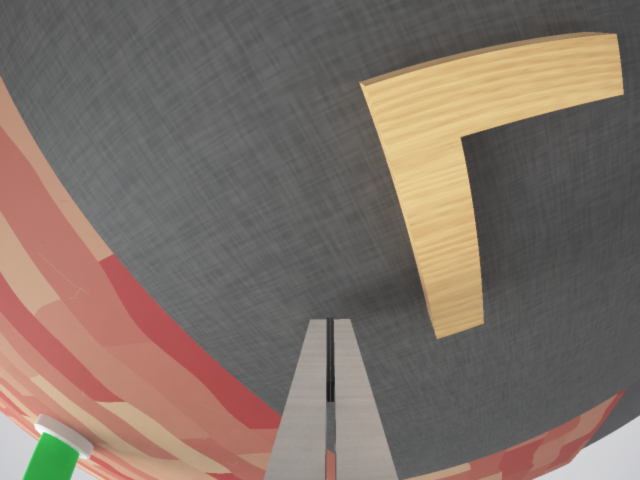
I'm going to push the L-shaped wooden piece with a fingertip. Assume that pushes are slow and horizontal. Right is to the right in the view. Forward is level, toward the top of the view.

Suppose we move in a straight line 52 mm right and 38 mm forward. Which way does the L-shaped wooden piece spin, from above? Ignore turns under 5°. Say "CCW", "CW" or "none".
CCW

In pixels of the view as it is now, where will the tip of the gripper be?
[475, 251]

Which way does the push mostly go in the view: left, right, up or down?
right

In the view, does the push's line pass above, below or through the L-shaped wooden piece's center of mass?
Below it

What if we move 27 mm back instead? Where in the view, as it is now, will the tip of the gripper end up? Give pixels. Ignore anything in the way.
[328, 367]

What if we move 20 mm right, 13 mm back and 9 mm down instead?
[373, 332]
